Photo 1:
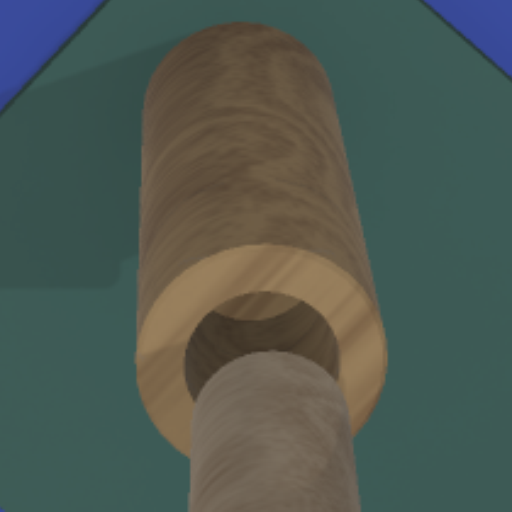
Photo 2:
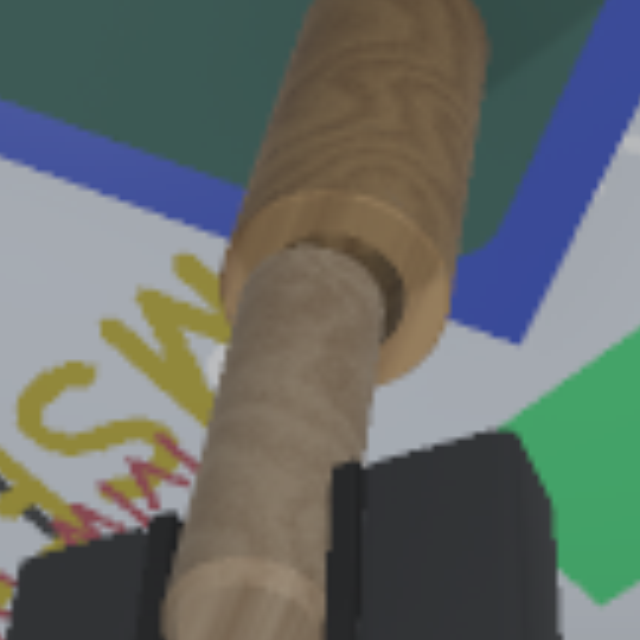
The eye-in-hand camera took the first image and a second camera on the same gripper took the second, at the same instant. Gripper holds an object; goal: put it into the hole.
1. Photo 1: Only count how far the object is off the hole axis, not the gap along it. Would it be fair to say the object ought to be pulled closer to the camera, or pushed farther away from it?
pulled
